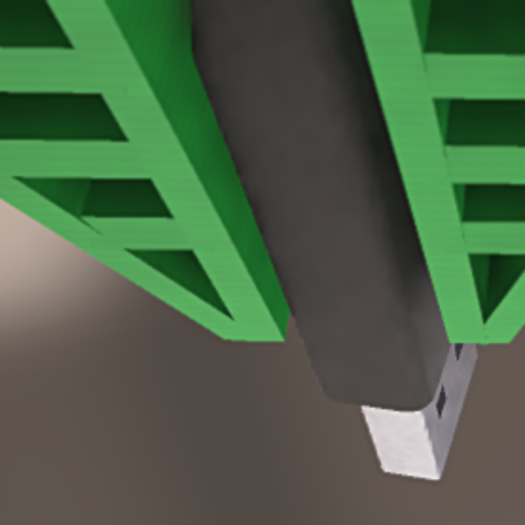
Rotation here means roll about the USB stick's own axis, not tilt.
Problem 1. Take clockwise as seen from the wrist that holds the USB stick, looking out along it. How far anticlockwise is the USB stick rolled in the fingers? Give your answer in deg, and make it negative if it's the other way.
-9.7
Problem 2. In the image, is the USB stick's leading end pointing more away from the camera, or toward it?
Away
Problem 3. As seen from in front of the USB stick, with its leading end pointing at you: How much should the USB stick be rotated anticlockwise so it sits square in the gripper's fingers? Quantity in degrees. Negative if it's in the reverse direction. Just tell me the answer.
-9.7
